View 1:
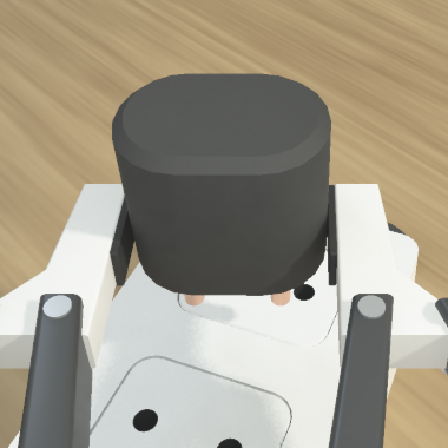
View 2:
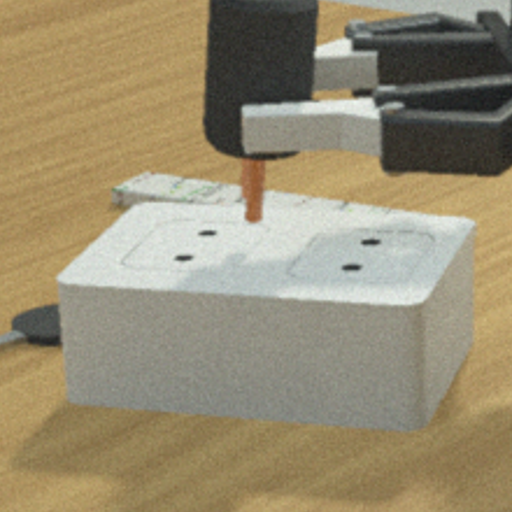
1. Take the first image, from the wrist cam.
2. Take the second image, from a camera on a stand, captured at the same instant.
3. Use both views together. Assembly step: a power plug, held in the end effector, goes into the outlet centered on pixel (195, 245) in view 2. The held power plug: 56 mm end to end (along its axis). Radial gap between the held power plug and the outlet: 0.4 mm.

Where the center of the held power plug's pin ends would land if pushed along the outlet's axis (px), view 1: [240, 329]
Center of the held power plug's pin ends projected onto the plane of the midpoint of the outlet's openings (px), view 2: [252, 249]
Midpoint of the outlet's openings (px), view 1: [267, 281]
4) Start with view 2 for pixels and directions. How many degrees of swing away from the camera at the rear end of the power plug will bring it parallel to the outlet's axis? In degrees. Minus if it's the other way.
0
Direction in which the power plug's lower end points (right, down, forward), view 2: [-0.03, 0.92, 0.39]
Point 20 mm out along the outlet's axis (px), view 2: [191, 169]
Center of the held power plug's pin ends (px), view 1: [237, 298]
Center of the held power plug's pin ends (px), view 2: [251, 209]
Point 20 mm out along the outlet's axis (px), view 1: [265, 222]
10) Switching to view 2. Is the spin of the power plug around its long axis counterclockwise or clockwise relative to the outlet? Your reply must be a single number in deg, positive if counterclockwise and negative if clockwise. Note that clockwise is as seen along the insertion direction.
20
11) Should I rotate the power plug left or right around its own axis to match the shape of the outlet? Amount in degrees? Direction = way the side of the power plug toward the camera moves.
Left, 20°
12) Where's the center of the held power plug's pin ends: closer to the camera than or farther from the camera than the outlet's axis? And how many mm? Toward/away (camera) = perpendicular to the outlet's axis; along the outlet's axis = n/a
Closer, 5.3 mm
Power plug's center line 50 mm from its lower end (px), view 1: [223, 137]
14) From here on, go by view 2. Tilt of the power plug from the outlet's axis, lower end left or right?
Left
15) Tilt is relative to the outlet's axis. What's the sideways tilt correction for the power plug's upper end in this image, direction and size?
Left, 6°
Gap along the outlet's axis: 10.5 mm
